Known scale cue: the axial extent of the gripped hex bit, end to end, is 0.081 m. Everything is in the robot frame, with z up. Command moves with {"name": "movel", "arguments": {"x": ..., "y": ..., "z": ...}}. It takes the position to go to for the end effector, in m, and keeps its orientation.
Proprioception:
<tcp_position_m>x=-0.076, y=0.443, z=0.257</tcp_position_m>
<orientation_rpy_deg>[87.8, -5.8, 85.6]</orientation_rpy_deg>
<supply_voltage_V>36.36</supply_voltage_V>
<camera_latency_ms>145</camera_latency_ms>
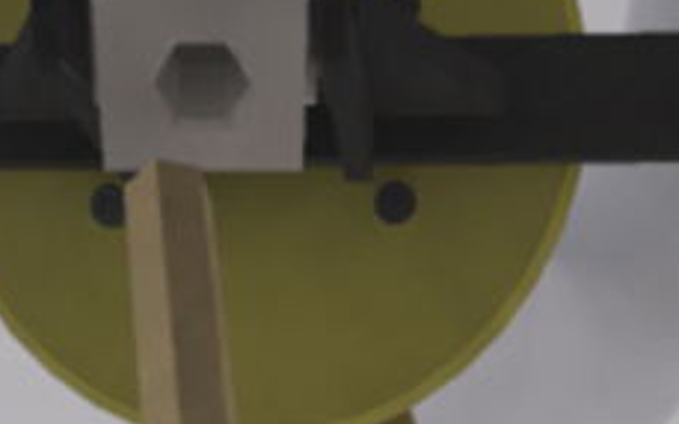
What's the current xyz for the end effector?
x=-0.076, y=0.443, z=0.257
